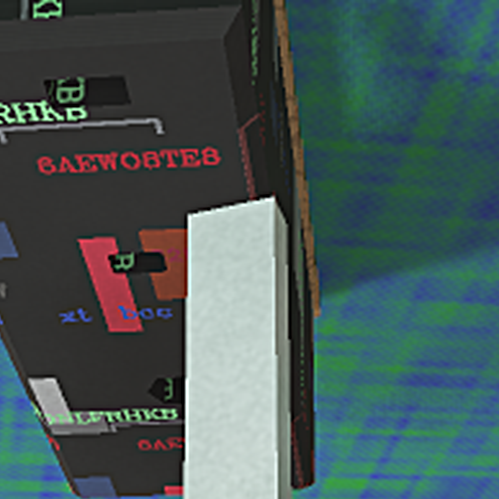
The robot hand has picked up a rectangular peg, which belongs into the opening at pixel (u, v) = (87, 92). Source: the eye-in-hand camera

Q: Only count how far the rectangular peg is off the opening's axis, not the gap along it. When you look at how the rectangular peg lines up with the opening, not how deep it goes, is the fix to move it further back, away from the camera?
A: Yes

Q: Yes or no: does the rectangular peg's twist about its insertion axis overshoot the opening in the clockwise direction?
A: No

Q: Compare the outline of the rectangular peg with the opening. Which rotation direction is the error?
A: Counterclockwise

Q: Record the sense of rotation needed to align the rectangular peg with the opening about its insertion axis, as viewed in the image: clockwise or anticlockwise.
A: clockwise

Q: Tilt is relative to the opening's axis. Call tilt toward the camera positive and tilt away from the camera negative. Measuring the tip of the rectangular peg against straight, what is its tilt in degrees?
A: -2°

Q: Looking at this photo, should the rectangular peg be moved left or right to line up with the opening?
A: It should be moved left.

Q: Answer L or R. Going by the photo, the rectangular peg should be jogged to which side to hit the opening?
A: L

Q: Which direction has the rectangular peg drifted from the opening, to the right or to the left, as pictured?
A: It has drifted to the right.
